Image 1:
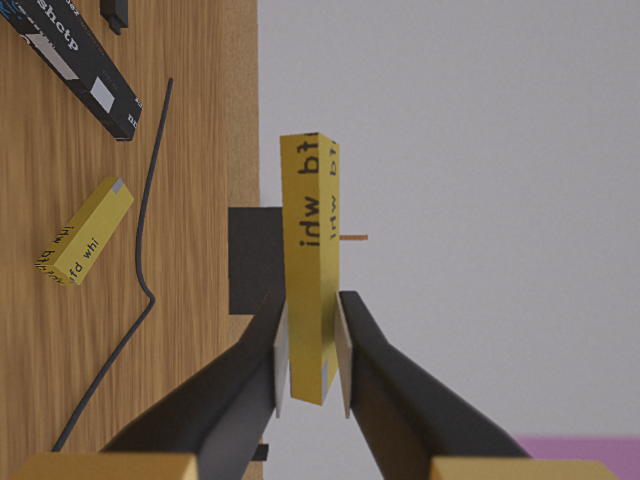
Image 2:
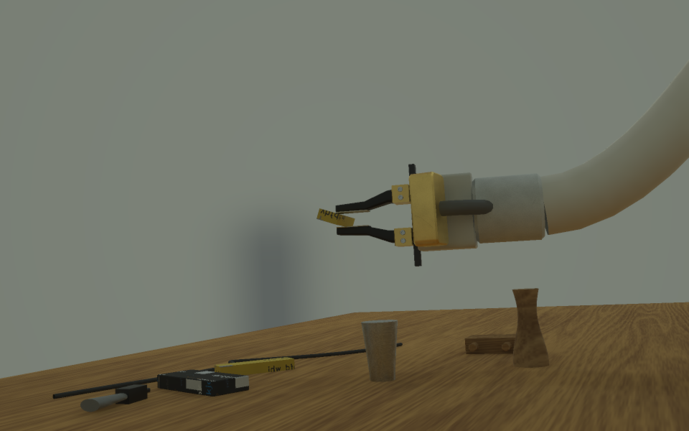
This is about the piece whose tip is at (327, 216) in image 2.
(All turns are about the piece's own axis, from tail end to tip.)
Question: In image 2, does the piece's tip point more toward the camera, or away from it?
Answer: Toward
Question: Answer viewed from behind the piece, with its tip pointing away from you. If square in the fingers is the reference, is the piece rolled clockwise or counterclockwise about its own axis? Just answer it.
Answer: Counterclockwise
